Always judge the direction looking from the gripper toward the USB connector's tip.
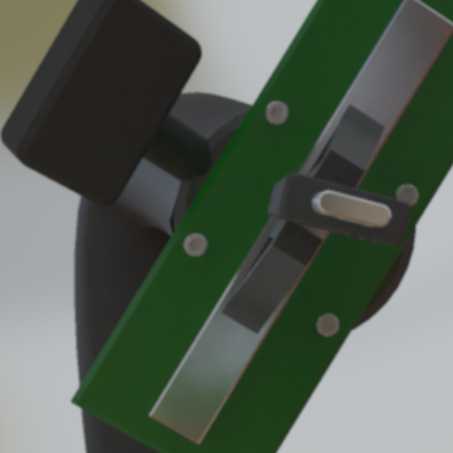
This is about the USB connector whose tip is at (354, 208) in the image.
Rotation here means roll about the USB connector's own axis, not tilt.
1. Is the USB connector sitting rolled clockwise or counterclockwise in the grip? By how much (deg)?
clockwise, 17°
